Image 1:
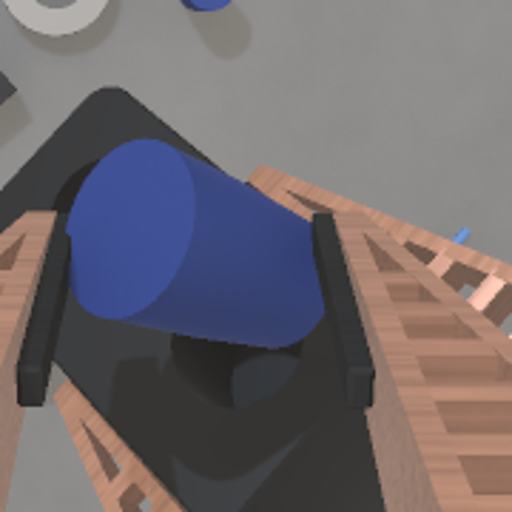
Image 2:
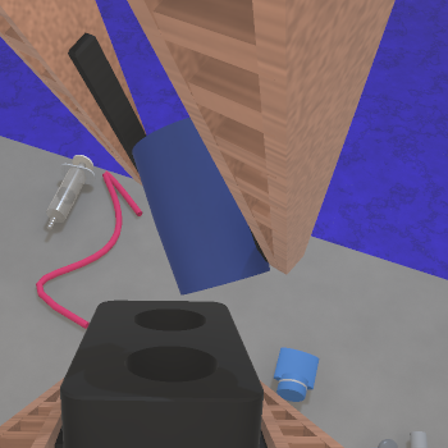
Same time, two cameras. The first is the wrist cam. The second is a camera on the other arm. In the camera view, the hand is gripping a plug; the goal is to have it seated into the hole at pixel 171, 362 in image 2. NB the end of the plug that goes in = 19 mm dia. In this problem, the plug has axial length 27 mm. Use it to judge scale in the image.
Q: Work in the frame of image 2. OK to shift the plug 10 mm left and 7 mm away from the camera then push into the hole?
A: No. Tilt the plug's back end 17 degrees right and 13 degrees toward the camera, pivoting on its leading end. Then make that move, and guide it straight in.
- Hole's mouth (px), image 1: (235, 337)
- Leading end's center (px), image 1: (279, 280)
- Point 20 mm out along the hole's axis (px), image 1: (185, 295)
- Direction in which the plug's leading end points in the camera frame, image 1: [0.69, 0.33, 0.65]
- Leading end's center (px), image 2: (224, 283)
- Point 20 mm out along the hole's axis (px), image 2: (173, 269)
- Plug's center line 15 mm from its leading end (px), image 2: (203, 202)
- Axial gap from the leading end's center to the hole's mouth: 19 mm
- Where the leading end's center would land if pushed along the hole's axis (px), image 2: (219, 378)
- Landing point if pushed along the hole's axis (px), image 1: (319, 323)
